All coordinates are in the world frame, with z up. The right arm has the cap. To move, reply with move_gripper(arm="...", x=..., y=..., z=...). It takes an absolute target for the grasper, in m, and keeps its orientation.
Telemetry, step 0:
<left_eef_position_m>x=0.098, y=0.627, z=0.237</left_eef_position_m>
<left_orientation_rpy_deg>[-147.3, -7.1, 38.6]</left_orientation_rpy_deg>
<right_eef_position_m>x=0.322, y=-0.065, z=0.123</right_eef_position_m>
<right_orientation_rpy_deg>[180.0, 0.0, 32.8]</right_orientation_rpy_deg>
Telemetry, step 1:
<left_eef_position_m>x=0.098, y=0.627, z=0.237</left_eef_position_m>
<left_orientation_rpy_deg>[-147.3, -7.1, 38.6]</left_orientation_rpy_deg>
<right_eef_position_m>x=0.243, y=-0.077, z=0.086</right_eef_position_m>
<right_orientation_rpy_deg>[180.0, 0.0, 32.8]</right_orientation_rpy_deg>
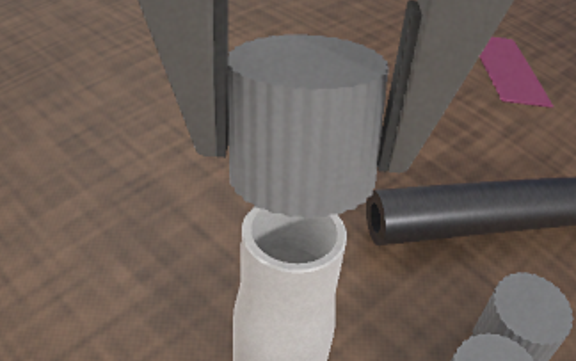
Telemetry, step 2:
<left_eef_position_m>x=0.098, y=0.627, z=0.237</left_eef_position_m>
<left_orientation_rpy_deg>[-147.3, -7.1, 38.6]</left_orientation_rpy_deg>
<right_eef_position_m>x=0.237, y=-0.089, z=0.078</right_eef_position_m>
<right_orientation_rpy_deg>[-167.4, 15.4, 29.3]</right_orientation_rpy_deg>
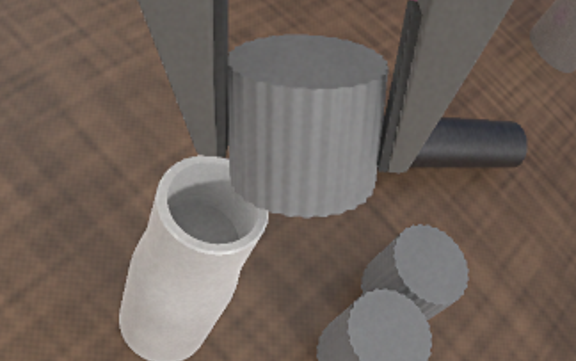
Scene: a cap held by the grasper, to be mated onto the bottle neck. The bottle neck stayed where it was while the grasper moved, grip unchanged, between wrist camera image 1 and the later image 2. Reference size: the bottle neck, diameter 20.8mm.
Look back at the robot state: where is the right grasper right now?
x=0.237, y=-0.089, z=0.078
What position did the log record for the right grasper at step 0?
x=0.322, y=-0.065, z=0.123
